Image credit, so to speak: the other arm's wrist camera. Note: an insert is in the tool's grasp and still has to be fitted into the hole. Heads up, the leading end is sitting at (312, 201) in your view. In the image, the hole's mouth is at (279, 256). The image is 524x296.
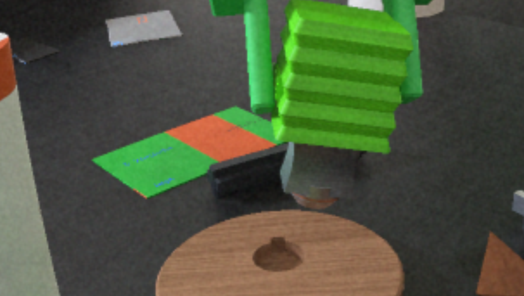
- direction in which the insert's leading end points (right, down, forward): [-0.19, 0.85, 0.49]
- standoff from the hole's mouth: 16 mm
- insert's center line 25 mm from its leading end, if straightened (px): (310, 135)
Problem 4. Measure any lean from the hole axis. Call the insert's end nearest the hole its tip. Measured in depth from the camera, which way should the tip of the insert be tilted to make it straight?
Away from the camera
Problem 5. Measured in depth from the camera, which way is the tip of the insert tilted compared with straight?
Toward the camera
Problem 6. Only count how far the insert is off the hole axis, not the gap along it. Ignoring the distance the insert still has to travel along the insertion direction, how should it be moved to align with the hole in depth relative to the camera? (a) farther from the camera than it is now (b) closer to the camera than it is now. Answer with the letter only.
b
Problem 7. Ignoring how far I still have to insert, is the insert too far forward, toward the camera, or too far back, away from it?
It's too far back.
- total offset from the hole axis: 16 mm
